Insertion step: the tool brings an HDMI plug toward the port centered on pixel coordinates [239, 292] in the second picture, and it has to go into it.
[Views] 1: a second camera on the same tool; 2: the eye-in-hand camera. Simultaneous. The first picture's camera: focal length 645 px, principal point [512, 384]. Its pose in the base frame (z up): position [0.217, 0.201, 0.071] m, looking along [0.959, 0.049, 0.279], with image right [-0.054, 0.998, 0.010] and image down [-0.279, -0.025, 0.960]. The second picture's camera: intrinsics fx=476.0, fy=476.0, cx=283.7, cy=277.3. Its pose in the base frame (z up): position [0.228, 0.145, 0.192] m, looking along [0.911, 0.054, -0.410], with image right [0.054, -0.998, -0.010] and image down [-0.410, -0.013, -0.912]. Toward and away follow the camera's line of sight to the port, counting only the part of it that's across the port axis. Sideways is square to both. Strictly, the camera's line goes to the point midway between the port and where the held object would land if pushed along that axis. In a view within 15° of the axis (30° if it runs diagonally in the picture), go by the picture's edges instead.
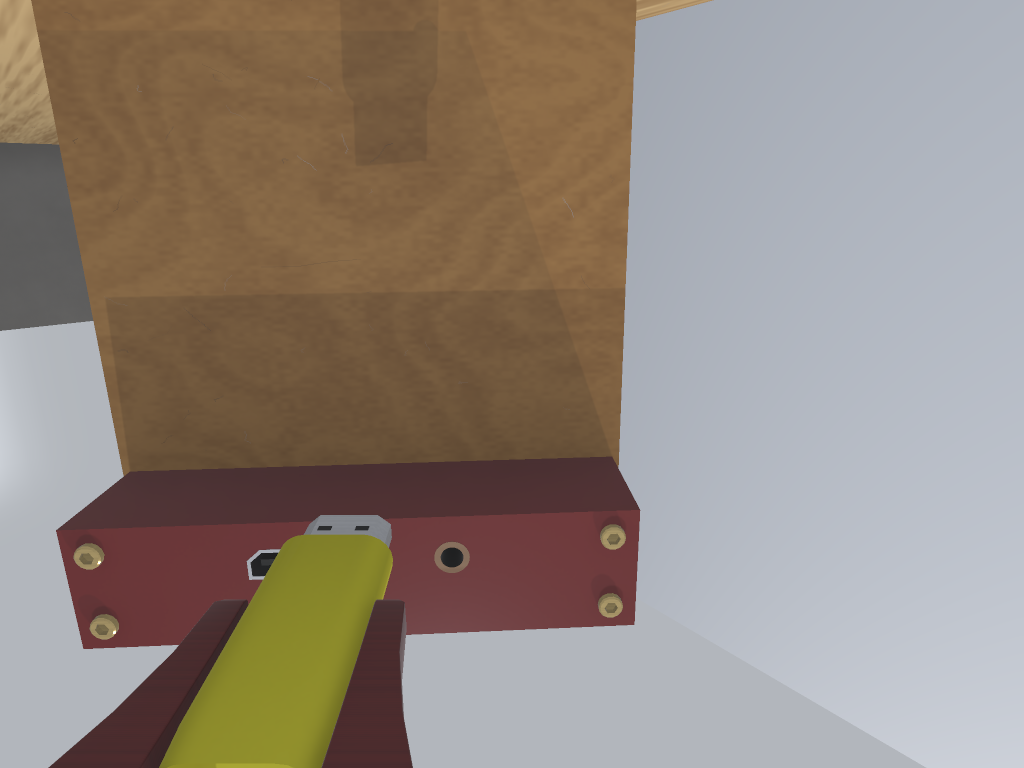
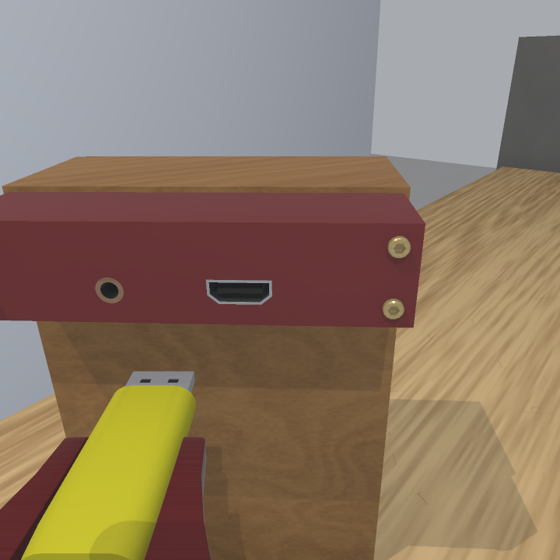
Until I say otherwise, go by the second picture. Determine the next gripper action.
Swing the HDMI plug's back end 5° away from the camera, pivoting on its tip. Move the HDMI plug 9 mm right and 21 mm toward the camera. Then guide it straight in.
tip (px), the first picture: [350, 525]
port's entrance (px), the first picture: [288, 563]
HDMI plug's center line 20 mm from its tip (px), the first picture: [317, 602]
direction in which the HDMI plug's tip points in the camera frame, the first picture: [0.00, -0.35, 0.94]
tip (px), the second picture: [164, 379]
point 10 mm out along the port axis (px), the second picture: [233, 311]
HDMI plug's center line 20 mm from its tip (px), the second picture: [140, 435]
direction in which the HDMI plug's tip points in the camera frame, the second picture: [0.00, -0.35, 0.94]
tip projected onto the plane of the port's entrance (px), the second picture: [180, 345]
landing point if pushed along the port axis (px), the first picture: [364, 489]
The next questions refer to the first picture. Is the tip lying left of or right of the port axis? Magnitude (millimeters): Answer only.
7 mm right
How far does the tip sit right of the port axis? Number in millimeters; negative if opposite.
7
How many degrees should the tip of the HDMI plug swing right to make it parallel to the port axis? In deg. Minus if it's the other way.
-1
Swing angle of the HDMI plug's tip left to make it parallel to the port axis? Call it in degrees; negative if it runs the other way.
1
